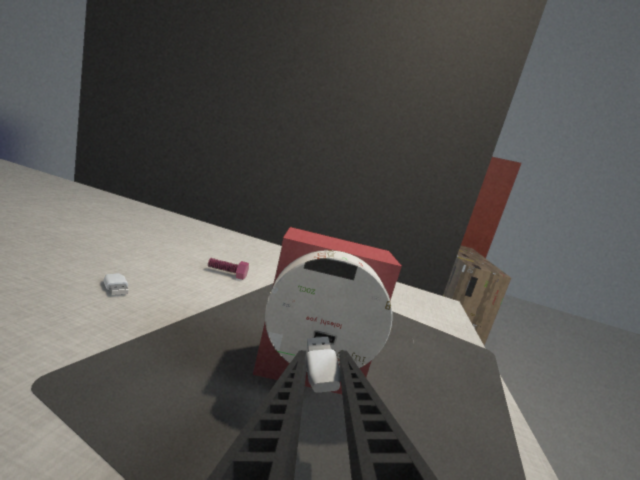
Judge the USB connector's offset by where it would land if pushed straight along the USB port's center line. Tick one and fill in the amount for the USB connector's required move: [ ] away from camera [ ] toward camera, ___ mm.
Away from camera, 2 mm
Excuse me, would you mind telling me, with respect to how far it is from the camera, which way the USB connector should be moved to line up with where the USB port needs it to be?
Farther from the camera
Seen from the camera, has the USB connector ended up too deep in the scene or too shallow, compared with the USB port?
Too shallow
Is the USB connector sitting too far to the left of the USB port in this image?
Yes
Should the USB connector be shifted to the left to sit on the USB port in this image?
No
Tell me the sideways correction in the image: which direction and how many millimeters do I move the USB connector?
Right, 4 mm
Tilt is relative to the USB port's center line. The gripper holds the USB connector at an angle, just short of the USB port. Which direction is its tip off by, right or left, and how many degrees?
Left, 8.8 degrees
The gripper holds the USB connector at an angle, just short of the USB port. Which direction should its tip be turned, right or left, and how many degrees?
Right, 8.8 degrees
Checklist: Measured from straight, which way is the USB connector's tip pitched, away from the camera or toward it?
The tip is pitched 8.8° toward the camera.
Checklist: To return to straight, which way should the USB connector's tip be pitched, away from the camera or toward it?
The tip should be pitched 8.8° away from the camera.
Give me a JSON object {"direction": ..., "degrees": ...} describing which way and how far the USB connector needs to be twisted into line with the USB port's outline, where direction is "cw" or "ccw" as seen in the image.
{"direction": "cw", "degrees": 13.8}
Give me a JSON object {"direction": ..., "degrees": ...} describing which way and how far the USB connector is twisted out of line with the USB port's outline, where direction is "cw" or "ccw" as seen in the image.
{"direction": "ccw", "degrees": 13.8}
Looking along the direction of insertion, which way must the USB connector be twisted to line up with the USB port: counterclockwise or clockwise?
clockwise
